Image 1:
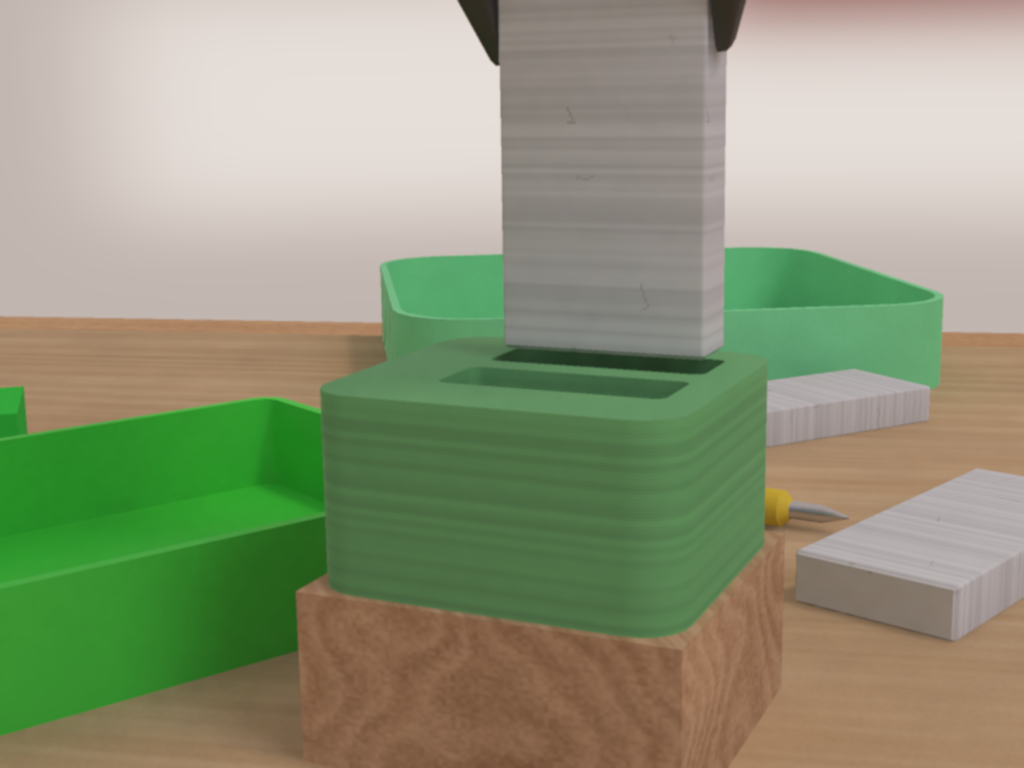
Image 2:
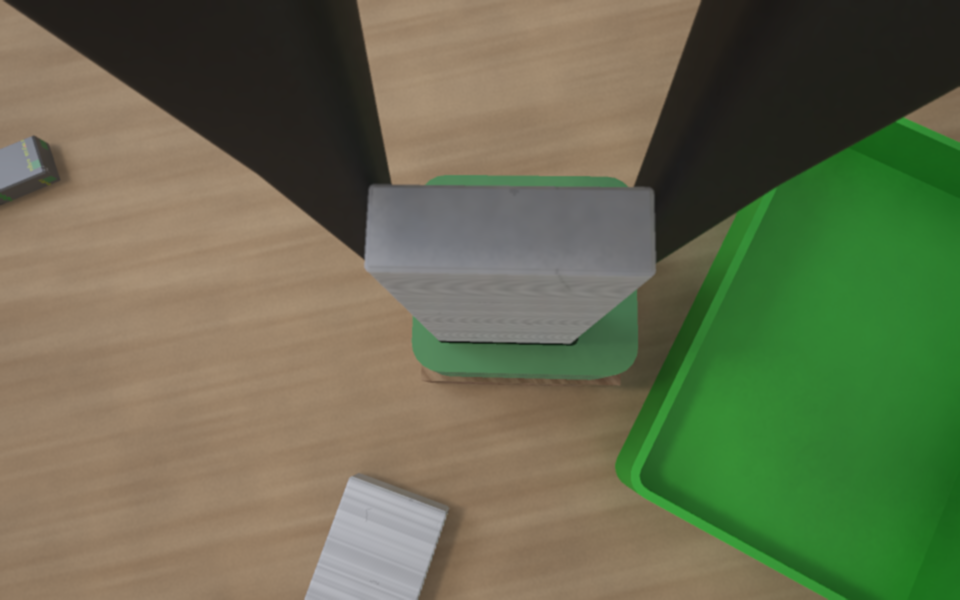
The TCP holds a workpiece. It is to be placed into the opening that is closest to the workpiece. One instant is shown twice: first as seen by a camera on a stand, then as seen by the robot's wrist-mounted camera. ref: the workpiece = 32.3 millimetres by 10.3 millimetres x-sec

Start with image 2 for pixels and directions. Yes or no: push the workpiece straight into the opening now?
Yes. It's lined up and straight, so guide it straight in.
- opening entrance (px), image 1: (606, 360)
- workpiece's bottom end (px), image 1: (612, 348)
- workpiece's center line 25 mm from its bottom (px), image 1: (612, 184)
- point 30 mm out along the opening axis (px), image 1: (606, 162)
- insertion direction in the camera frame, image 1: [0.02, 0.98, 0.20]
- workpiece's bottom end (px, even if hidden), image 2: (504, 320)
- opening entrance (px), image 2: (507, 318)
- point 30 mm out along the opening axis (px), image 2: (508, 297)
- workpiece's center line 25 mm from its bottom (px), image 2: (505, 304)
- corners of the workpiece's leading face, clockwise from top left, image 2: (441, 301), (569, 303), (569, 341), (440, 338)
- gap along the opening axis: 1.7 mm
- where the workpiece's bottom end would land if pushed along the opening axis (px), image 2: (504, 321)
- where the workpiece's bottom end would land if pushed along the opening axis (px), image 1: (612, 359)
